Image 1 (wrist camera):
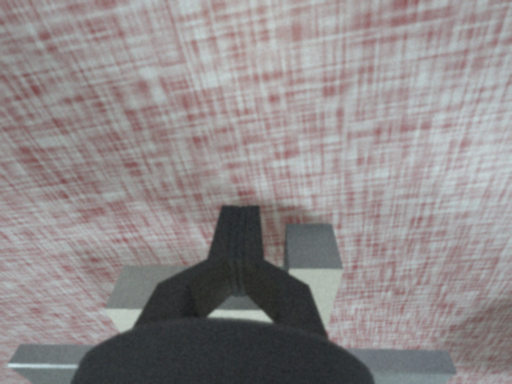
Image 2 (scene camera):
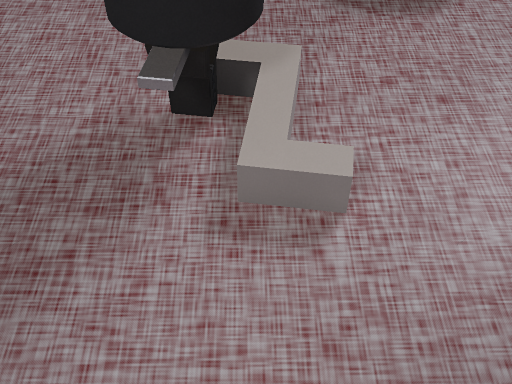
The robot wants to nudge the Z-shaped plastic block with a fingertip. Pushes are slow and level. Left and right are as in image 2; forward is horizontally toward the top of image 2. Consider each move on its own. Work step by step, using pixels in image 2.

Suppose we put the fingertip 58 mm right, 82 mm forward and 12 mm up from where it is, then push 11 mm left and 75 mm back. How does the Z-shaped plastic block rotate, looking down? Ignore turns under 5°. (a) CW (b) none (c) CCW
Center of mass: (272, 116)
Path: (293, 15) to (279, 83)
Looking along the push, its line passes 1 mm left of the center of mass.
That leaves almost no lever to turn it.
Answer: b

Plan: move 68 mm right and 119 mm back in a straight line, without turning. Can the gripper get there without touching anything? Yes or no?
Path of the gripper's tip: (194, 106) to (336, 282)
Height above the table: 4 mm to 4 mm
After 39 mm, a finger hits the Z-shaped plastic block at (248, 147).
Answer: No

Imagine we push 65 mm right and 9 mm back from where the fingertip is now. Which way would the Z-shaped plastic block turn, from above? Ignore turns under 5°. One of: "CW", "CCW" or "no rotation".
Center of mass: (272, 116)
Path: (194, 106) to (311, 117)
Looking along the push, its line passes 12 mm left of the center of mass.
Pushing on the left turns it clockwise.
Answer: CW
